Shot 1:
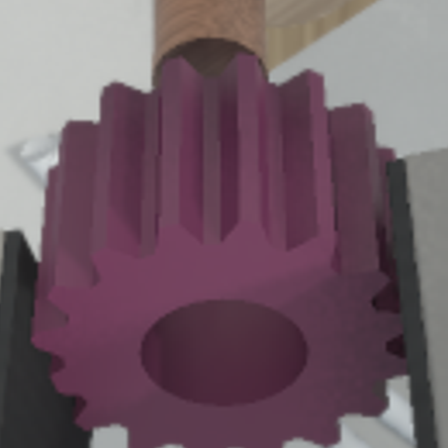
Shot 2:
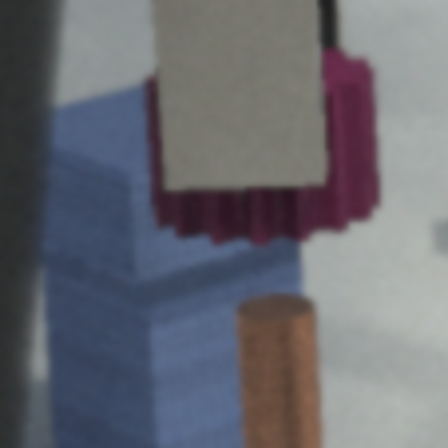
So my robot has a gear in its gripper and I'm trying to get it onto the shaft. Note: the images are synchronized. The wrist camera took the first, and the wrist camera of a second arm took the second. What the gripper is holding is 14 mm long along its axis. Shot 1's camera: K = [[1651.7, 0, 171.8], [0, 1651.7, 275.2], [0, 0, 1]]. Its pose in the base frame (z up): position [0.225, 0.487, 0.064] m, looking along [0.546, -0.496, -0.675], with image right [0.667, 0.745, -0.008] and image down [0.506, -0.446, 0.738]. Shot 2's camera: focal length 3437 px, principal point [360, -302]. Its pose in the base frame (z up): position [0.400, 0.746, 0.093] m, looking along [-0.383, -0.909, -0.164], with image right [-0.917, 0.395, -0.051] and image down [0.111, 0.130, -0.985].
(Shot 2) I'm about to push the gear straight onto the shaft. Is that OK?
Not yet. Move the gear 0.7 mm to the far side. Then guide it straight on.
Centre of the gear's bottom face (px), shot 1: [222, 188]
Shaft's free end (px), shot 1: [210, 82]
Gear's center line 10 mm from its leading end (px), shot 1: [223, 304]
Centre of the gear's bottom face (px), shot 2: [266, 209]
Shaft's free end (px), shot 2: [275, 307]
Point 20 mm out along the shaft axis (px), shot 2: [264, 113]
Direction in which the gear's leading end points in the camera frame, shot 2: [0.05, 0.99, 0.16]
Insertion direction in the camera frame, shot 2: [0.05, 0.99, 0.16]
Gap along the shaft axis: 10.4 mm
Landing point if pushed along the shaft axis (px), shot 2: [272, 309]
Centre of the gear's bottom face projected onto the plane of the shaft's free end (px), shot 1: [220, 83]
